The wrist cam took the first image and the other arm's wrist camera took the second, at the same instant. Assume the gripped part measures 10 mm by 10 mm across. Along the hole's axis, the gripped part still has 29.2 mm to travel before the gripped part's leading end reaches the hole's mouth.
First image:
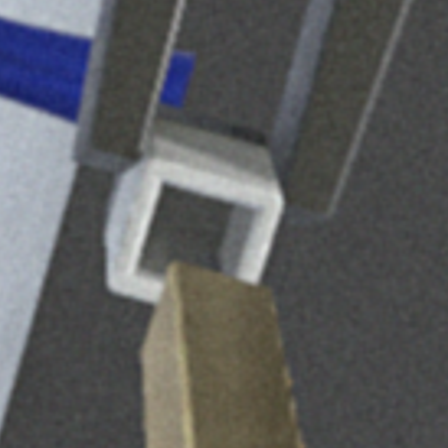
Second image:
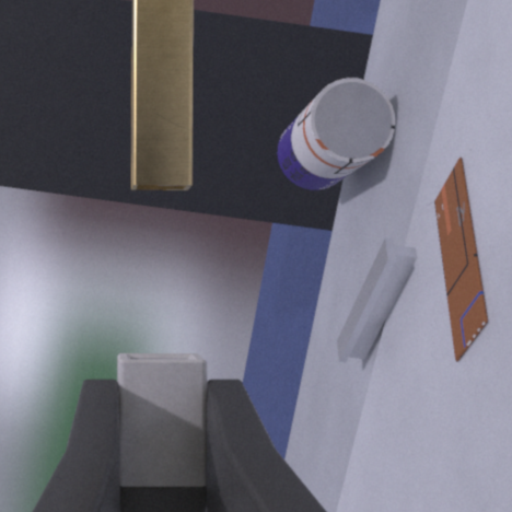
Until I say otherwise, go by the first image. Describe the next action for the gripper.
It's lined up and straight, so slide it straight in.
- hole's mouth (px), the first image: [194, 243]
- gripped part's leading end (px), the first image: [206, 323]
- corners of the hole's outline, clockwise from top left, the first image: [161, 183], [258, 210], [228, 303], [132, 276]
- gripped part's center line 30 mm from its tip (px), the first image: [219, 424]
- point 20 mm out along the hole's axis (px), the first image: [202, 296]
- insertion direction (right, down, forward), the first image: [-0.01, -0.34, 0.94]
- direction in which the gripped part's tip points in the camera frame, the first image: [0.00, -0.34, 0.94]
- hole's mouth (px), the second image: [160, 356]
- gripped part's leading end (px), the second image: [160, 187]
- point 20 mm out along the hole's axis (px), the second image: [160, 241]
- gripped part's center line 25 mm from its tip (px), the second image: [161, 42]
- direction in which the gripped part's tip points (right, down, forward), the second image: [0.00, 1.00, 0.02]
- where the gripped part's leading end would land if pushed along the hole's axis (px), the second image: [160, 356]
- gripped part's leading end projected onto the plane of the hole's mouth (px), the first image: [195, 243]
